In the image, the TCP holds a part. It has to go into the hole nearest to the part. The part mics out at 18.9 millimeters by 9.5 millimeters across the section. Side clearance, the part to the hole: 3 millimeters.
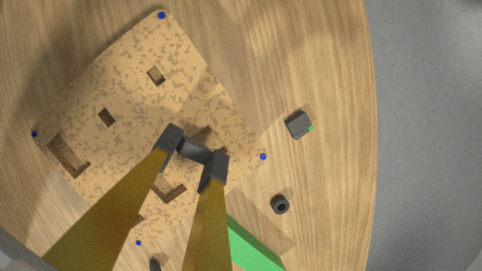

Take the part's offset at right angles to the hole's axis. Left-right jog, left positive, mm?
-14.0 mm
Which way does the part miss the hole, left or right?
left
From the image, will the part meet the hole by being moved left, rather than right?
No
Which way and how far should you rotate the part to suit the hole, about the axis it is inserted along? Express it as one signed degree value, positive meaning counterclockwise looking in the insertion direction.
-24°
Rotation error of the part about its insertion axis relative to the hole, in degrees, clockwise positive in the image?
-24
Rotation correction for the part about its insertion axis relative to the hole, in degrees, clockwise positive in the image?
+24
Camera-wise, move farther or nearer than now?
Farther
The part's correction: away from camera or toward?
Away from the camera.
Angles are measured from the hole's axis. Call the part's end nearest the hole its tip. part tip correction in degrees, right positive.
12
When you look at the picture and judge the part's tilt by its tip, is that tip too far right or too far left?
The tip is too far left.
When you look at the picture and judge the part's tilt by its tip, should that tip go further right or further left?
The tip should go further right.
